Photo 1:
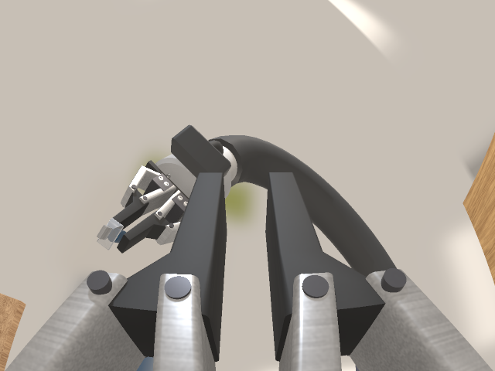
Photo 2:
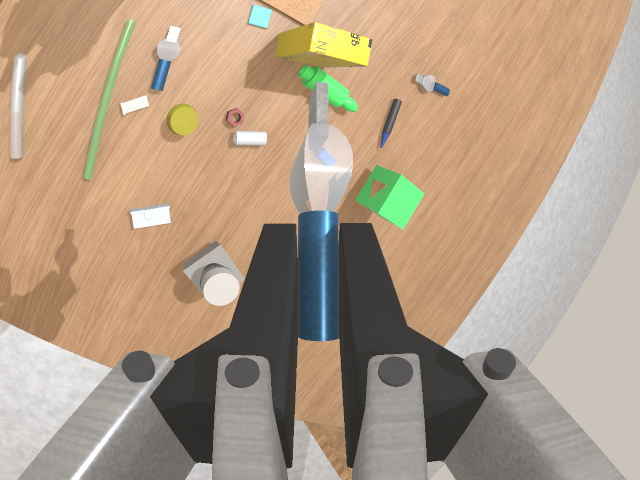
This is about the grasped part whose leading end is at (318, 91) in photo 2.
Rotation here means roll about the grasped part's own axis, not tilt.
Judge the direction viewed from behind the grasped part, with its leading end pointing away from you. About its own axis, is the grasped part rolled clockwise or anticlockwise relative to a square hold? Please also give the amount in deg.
12 degrees clockwise
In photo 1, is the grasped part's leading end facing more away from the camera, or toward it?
Toward
